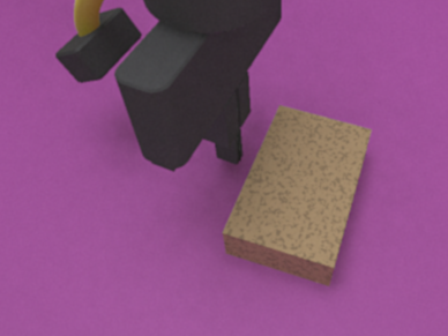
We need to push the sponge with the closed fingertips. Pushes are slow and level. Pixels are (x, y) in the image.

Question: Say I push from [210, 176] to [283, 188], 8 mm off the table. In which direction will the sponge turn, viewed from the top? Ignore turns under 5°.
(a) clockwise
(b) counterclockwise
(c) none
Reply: c
